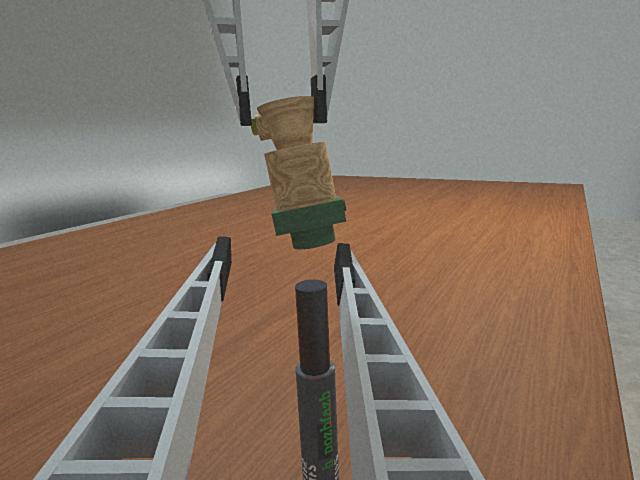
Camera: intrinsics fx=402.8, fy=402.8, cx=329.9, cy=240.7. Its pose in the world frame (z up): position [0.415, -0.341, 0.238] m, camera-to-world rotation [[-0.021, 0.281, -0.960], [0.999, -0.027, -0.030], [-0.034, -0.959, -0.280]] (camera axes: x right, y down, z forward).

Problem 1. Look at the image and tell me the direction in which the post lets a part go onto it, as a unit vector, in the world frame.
[0.00, 0.00, -1.00]
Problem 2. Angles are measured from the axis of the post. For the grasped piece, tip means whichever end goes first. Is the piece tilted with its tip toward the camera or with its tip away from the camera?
It's tilted 6° with its tip toward the camera.
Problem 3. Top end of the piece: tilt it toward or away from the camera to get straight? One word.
toward
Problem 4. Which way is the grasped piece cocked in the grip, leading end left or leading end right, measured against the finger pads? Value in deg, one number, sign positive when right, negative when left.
7
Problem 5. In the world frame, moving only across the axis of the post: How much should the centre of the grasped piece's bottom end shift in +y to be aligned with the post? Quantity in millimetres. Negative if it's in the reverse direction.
-3.0
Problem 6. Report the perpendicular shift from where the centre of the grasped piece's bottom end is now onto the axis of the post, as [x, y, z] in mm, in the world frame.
[0.7, -3.0, 0.0]
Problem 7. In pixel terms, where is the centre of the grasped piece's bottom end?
(314, 243)
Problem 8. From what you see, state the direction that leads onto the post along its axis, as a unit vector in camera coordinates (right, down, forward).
[0.03, 0.96, 0.28]
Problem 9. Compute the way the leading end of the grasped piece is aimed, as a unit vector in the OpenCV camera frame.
[0.19, 0.97, 0.18]
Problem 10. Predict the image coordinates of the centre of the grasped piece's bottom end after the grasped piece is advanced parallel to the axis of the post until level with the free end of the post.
(316, 284)
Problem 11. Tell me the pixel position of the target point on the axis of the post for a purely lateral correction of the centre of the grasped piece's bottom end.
(308, 244)
